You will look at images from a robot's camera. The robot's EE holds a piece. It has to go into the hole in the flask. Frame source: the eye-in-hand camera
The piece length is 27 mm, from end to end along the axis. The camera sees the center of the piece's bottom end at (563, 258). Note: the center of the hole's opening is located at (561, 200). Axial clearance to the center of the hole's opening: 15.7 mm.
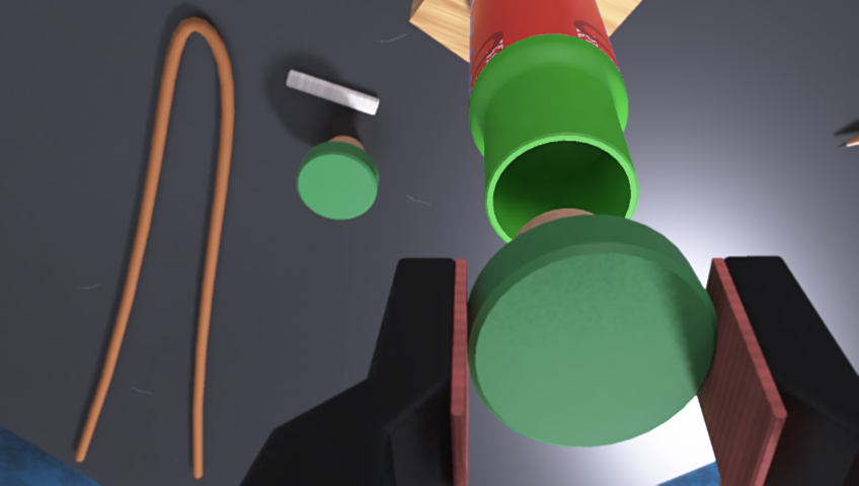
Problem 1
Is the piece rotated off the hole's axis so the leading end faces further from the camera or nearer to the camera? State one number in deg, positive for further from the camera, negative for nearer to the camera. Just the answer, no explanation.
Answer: 8
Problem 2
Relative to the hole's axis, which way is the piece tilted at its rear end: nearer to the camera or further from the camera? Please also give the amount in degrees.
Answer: nearer, 8°
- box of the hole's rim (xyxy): [492, 140, 630, 254]
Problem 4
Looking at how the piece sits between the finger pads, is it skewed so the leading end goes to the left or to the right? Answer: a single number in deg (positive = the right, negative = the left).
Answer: -3
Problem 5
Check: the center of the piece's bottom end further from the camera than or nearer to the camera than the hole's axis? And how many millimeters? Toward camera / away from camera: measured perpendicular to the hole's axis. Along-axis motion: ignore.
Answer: further, 0.9 mm
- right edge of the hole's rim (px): (630, 189)
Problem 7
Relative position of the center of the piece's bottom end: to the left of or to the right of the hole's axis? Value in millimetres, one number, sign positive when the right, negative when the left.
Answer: -1.1
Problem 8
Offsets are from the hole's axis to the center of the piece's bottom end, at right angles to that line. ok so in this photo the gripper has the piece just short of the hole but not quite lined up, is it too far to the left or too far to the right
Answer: too far to the left
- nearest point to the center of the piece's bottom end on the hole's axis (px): (569, 253)
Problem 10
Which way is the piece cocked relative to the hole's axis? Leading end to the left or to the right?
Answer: left
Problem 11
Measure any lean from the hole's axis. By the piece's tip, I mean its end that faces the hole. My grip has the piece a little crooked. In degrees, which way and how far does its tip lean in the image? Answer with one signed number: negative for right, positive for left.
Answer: 4°
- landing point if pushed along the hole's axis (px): (555, 205)
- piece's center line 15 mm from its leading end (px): (578, 308)
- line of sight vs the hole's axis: 34°
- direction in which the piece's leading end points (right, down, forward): [0.01, -0.46, 0.89]
